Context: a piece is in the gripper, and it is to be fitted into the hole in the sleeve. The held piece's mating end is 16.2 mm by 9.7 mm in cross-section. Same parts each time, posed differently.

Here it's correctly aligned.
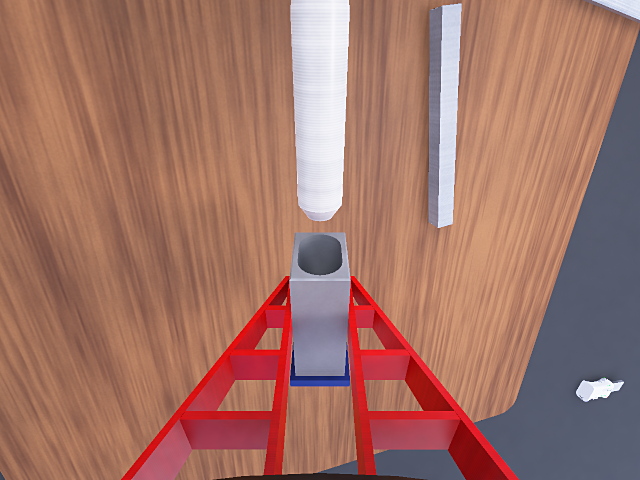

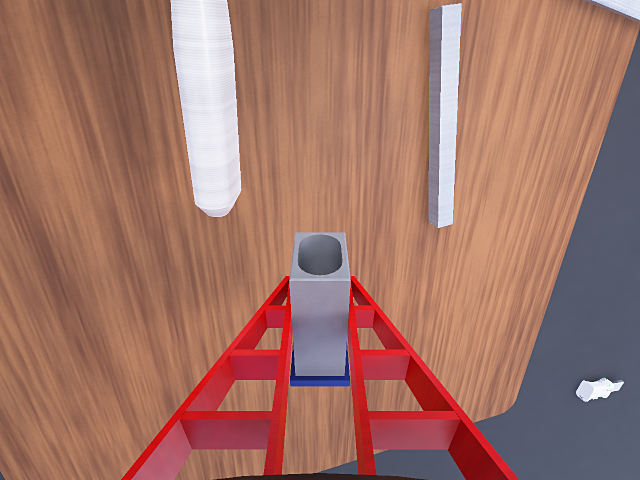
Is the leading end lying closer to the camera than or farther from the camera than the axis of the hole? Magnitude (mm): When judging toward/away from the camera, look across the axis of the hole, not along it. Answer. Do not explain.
Farther, 16.4 mm
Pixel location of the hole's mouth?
(319, 253)
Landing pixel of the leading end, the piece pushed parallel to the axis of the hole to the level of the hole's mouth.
(223, 228)
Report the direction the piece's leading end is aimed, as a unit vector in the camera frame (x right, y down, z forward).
[-0.08, 0.83, 0.55]

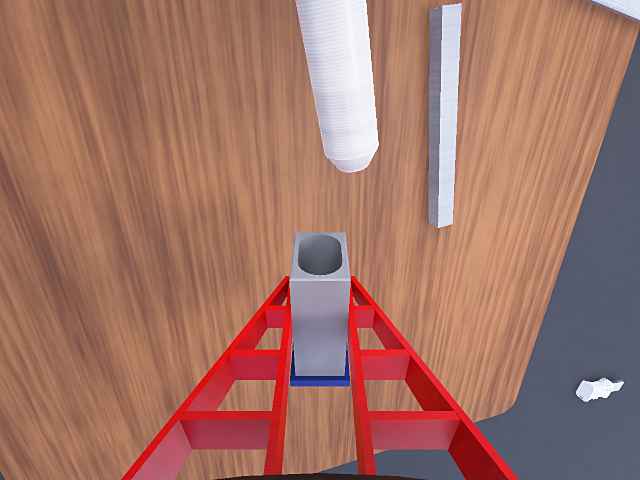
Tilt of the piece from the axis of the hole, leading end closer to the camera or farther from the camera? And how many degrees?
Farther, 4°
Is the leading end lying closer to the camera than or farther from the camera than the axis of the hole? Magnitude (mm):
Closer, 6.8 mm
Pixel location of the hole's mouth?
(319, 253)
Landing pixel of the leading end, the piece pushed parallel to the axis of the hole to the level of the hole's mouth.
(346, 270)
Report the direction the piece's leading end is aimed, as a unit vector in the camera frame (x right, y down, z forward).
[0.19, 0.78, 0.60]

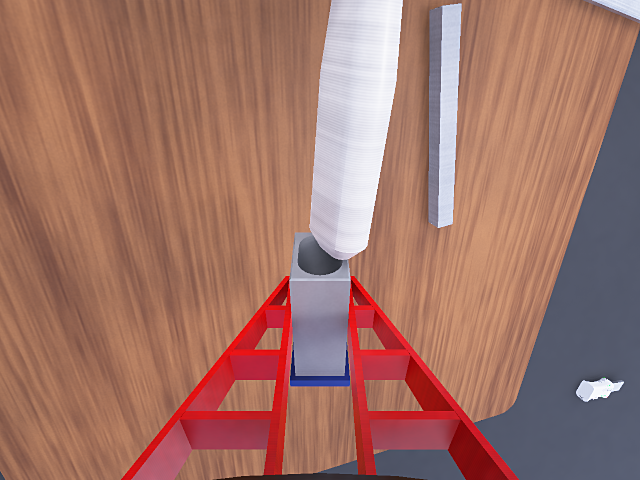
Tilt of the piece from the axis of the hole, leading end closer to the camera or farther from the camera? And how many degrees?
Closer, 2°
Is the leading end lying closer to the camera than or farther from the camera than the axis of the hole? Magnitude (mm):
Closer, 2.2 mm
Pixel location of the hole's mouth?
(319, 253)
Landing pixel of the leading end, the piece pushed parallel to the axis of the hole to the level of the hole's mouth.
(335, 258)
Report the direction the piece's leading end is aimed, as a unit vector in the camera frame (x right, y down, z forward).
[-0.08, 0.85, 0.53]

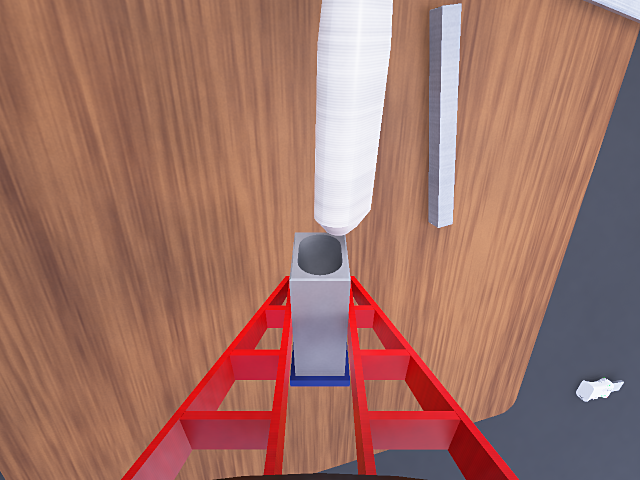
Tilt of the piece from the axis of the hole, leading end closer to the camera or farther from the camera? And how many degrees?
0°
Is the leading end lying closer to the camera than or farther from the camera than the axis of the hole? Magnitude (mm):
Farther, 0.7 mm
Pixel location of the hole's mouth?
(319, 253)
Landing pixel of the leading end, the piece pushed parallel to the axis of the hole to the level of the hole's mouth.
(340, 251)
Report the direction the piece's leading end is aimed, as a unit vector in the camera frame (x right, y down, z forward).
[-0.03, 0.83, 0.55]

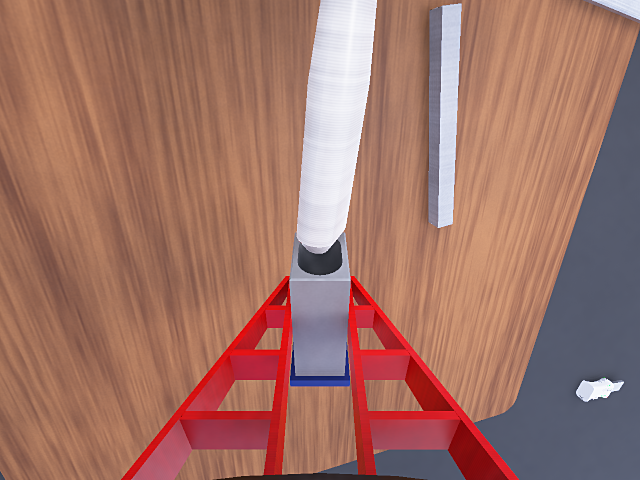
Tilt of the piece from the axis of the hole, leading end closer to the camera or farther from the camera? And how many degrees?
0°
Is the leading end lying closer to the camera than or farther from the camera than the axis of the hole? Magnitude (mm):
Farther, 2.0 mm
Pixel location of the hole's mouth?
(319, 253)
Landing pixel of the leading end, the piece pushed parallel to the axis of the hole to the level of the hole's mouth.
(320, 248)
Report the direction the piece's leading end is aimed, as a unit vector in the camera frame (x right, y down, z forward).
[-0.10, 0.83, 0.54]

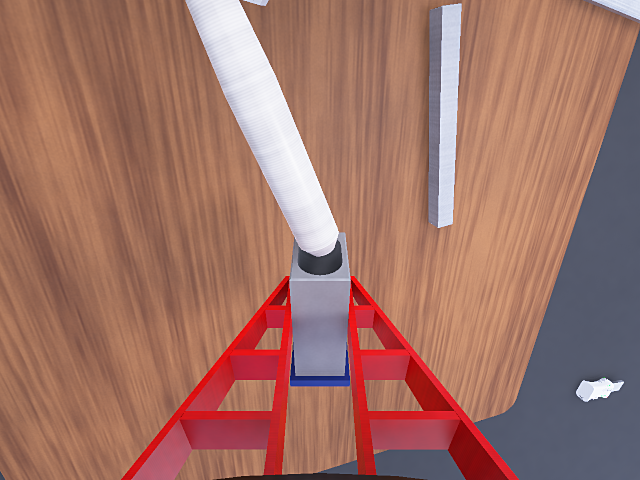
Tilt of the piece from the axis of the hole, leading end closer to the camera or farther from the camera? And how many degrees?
0°
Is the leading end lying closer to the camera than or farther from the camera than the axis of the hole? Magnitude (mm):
Closer, 1.8 mm
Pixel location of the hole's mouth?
(319, 253)
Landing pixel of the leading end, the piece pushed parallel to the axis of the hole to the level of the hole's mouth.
(321, 257)
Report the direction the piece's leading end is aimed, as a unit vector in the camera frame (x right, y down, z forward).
[0.35, 0.78, 0.51]

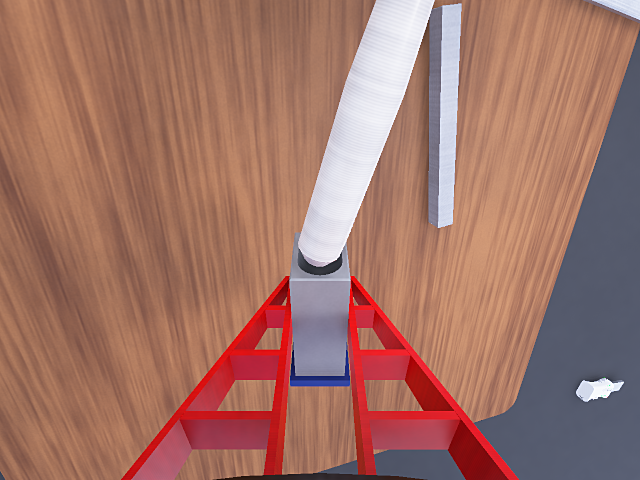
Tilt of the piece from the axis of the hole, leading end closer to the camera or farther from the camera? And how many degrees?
Farther, 2°
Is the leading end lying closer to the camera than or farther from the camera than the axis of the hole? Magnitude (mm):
Closer, 4.7 mm
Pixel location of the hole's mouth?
(319, 253)
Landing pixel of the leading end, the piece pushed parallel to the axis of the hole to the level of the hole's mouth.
(318, 264)
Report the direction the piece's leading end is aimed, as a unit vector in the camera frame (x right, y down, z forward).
[-0.27, 0.79, 0.56]
